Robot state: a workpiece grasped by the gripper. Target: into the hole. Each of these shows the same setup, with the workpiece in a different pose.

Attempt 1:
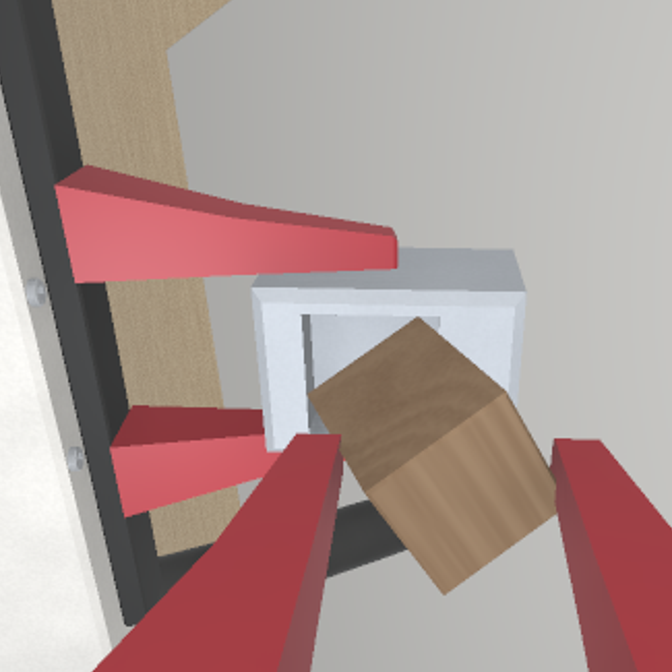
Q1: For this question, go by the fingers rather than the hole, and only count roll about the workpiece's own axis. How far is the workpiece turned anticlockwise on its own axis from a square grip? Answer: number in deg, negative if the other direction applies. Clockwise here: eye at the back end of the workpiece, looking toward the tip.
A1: 31

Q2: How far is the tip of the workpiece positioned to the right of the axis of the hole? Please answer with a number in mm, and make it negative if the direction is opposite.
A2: 4.7

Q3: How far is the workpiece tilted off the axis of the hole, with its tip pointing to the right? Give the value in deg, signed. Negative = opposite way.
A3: -20
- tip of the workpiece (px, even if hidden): [394, 402]
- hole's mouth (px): [371, 377]
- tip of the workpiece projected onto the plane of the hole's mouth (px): [398, 368]

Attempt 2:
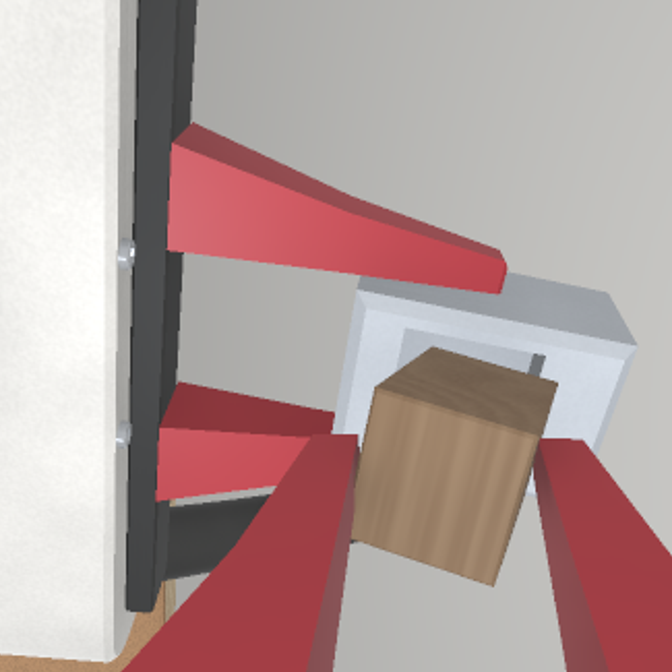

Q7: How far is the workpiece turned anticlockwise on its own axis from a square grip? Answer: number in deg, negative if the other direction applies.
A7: -13

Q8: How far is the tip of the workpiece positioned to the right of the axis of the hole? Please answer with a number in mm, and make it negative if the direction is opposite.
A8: 3.1

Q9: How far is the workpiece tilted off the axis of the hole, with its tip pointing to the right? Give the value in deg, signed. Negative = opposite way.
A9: 12
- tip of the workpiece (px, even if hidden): [478, 424]
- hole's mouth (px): [459, 404]
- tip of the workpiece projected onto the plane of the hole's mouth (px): [477, 408]

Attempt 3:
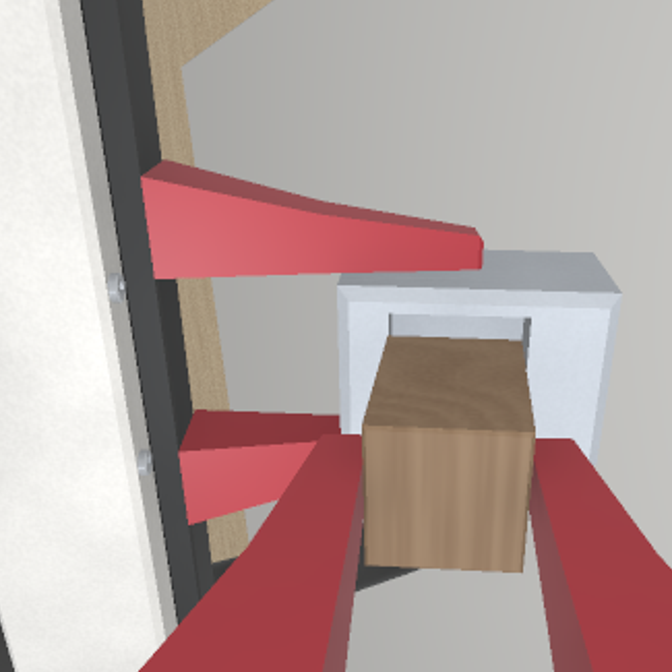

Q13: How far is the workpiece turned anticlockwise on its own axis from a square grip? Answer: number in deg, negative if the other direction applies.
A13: 0

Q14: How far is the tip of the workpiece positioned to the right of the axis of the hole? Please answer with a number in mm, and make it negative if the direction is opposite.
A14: -1.0

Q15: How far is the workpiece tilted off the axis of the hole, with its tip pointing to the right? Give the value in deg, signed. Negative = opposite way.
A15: 3
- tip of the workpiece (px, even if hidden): [452, 397]
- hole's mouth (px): [456, 380]
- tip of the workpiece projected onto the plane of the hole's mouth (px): [451, 378]

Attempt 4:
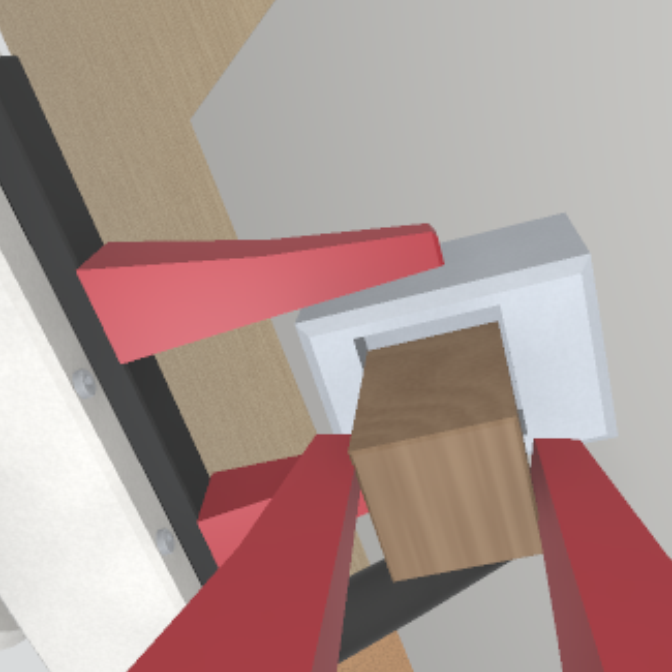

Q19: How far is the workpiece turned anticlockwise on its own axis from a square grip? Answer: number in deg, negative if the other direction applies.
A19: 15

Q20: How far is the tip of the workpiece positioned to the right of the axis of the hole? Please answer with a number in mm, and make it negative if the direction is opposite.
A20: 0.7

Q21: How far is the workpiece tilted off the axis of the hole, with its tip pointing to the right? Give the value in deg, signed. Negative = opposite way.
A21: 0
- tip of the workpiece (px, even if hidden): [447, 393]
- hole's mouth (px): [443, 388]
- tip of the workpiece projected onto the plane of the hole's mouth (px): [447, 392]

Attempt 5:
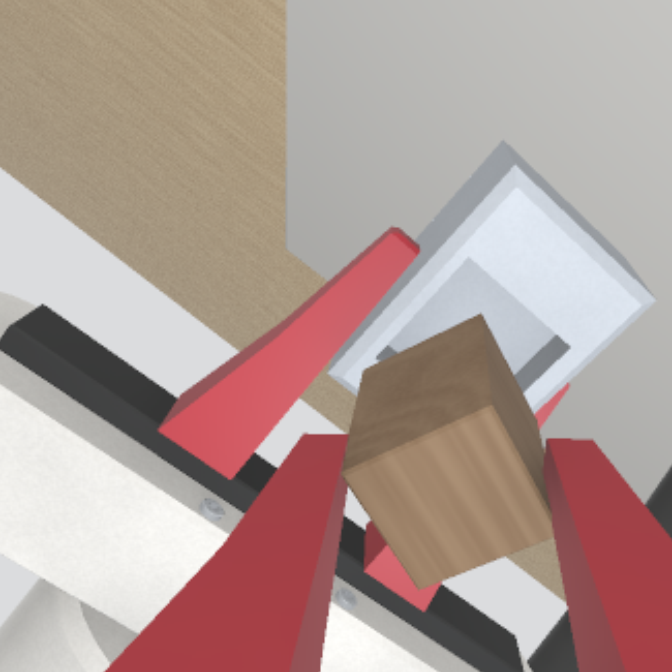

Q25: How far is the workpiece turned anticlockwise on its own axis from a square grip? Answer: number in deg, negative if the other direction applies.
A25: 29

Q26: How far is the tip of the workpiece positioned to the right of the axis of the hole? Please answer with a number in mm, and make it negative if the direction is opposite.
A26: -4.1

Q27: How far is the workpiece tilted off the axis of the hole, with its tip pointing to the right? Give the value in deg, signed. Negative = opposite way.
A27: 0
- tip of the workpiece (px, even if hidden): [451, 394]
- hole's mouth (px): [472, 352]
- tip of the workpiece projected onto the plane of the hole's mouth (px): [450, 372]

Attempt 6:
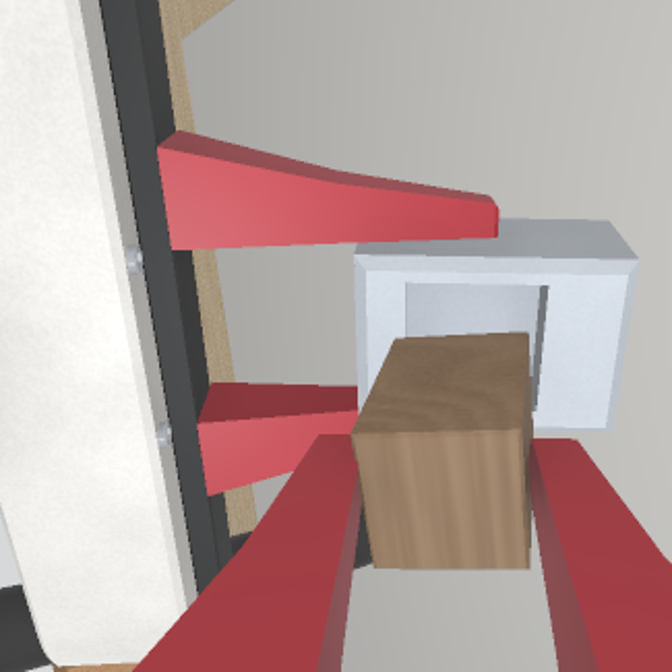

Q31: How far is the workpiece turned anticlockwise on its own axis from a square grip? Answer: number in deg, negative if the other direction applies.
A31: 7

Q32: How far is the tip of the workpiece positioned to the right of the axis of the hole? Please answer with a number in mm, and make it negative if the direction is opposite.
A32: -2.0

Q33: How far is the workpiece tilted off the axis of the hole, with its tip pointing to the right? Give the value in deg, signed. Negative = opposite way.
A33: 7
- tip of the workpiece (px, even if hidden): [466, 393]
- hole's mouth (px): [474, 349]
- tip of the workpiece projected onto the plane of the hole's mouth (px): [464, 366]

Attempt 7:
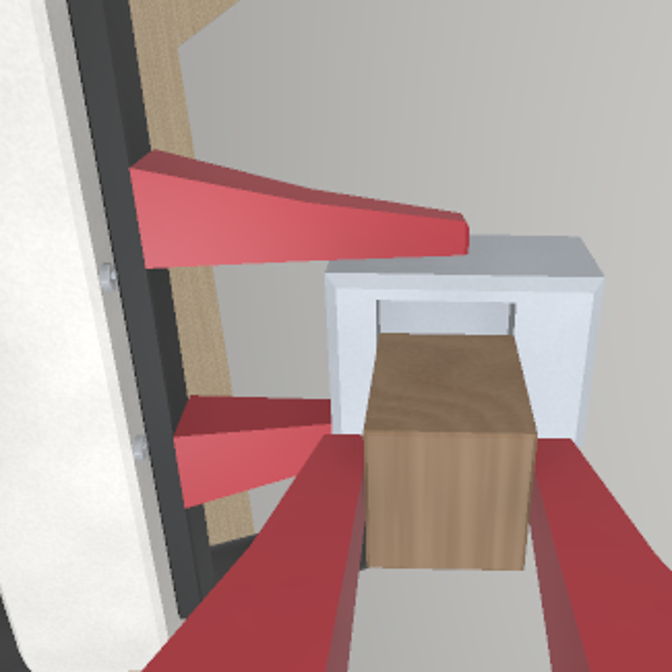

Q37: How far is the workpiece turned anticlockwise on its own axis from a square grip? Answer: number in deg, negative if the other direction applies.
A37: 0

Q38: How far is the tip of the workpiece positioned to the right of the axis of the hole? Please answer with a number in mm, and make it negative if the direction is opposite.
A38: 0.0

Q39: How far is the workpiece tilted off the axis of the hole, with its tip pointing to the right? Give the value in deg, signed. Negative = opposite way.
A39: 0
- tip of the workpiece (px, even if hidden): [444, 393]
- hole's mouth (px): [444, 365]
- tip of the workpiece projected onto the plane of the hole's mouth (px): [444, 365]

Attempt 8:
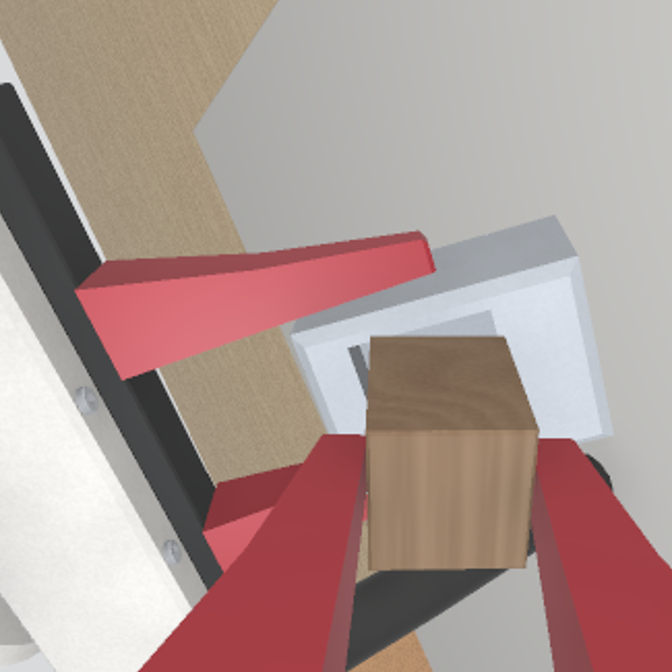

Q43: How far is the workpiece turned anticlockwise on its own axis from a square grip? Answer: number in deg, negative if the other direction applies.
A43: 0

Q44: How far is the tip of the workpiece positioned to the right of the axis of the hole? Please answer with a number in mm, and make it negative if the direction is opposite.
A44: -0.4

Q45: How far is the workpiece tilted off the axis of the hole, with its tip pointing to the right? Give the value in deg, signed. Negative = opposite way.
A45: -3
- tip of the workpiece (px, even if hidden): [436, 395]
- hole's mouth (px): [438, 393]
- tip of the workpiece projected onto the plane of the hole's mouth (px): [436, 391]
